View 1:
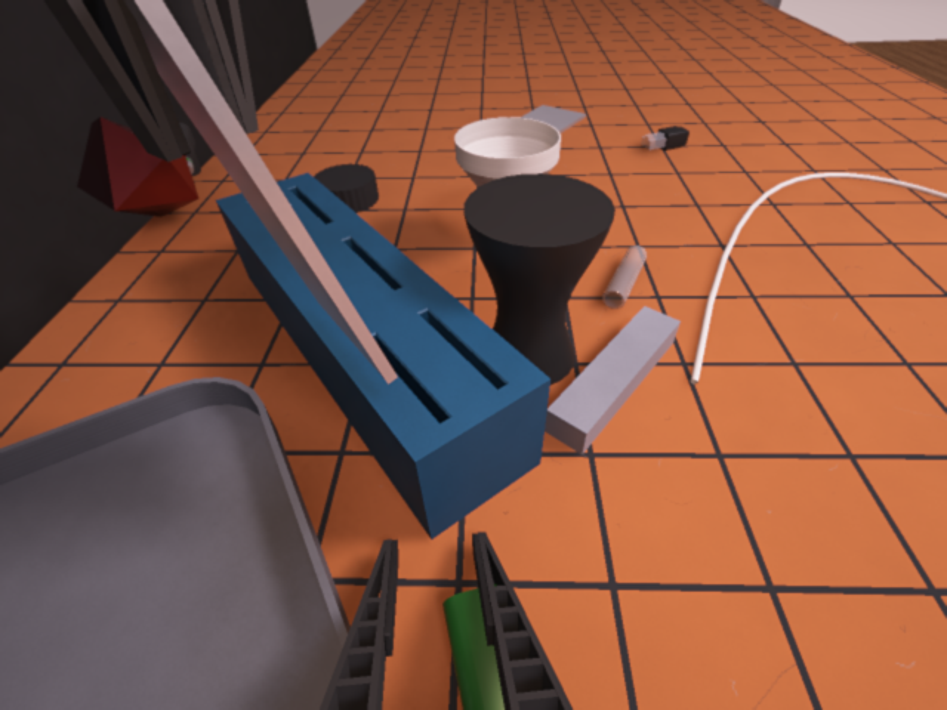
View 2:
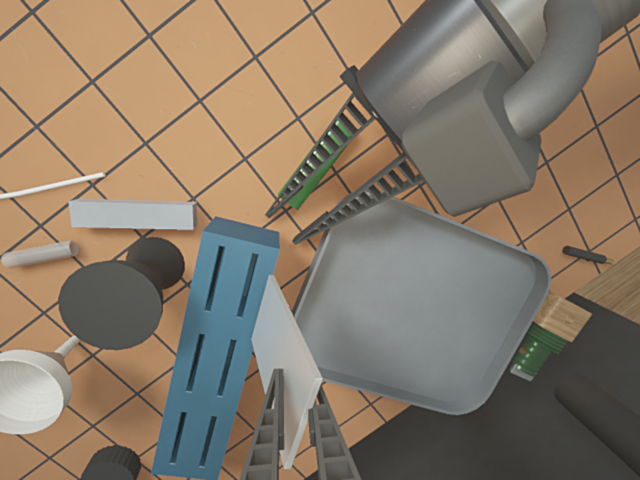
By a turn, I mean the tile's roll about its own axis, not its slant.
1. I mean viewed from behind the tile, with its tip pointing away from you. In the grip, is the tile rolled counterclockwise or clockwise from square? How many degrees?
Clockwise, 18.0°
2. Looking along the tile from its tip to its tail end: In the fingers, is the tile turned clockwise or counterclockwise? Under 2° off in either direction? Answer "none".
Counterclockwise
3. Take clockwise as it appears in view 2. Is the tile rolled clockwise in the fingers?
Yes
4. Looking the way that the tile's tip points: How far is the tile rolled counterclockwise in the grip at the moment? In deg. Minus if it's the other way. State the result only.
-18.0
